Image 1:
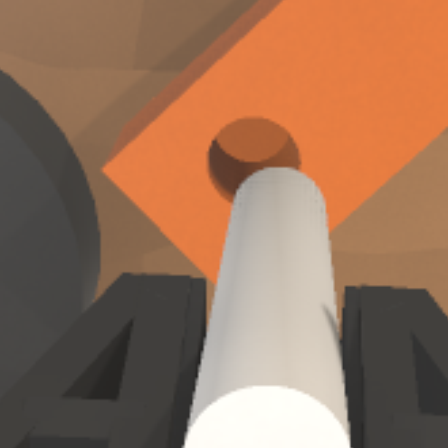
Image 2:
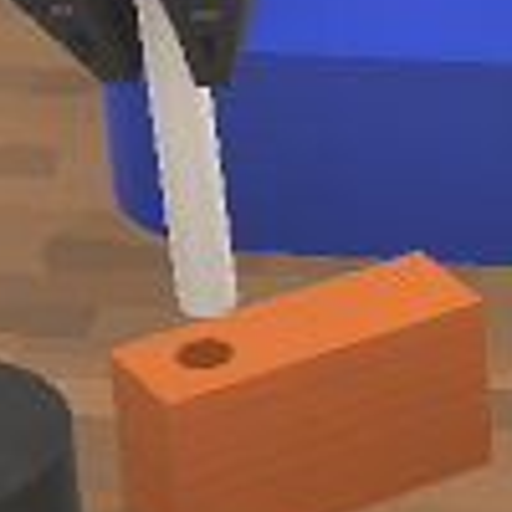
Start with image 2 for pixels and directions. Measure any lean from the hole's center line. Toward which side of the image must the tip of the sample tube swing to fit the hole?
Left
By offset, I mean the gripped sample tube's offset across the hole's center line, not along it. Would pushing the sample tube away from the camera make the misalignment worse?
No
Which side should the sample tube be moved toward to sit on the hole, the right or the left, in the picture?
left
